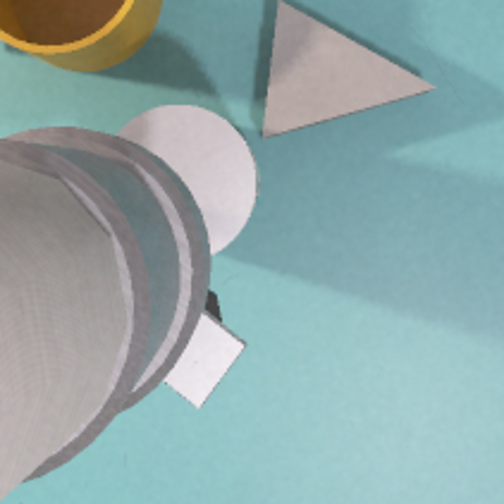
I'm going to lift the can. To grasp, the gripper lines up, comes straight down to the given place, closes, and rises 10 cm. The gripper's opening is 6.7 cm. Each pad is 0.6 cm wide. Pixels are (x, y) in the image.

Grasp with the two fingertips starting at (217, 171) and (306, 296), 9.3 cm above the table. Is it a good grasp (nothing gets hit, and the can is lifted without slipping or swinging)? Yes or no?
No
